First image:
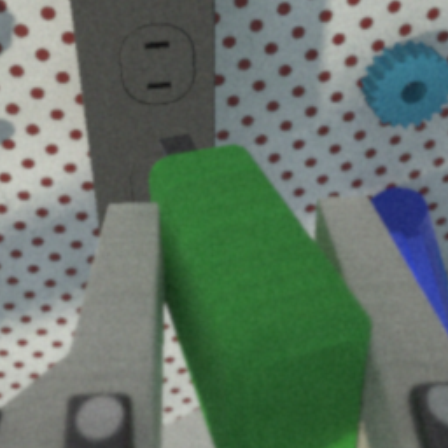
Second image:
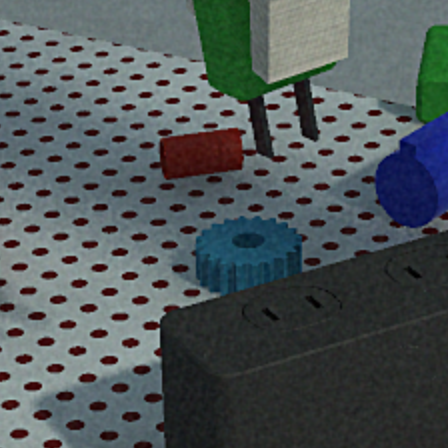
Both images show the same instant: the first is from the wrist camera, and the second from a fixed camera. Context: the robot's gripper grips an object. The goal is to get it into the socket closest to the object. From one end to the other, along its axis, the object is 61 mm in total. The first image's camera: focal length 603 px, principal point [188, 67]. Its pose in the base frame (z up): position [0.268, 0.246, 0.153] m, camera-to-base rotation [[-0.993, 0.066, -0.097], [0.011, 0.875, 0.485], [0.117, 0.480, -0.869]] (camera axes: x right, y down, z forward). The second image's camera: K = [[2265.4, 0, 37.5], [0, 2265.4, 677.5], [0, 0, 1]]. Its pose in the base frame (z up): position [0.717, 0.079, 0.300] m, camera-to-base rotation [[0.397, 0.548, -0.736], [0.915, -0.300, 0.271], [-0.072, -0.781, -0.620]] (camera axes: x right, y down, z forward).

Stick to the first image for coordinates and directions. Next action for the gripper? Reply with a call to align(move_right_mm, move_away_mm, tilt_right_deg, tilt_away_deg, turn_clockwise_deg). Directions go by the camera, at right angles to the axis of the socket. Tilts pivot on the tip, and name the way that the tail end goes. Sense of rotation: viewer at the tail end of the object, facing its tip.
align(-0.3, 0.6, -10, 5, 0)
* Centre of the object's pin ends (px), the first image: [174, 164]
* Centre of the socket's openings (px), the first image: [158, 65]
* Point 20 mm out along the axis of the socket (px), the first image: [164, 104]
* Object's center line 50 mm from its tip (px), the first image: [270, 355]
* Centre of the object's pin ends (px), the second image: [288, 147]
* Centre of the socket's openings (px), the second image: [291, 308]
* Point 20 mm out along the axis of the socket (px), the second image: [291, 238]
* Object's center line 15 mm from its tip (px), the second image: [277, 88]
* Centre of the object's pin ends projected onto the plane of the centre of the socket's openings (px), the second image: [289, 308]
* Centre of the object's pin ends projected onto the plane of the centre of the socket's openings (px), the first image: [159, 63]
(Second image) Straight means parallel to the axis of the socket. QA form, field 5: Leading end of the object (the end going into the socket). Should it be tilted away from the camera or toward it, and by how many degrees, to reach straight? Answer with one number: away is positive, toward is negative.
6°
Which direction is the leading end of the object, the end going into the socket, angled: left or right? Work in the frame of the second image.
right
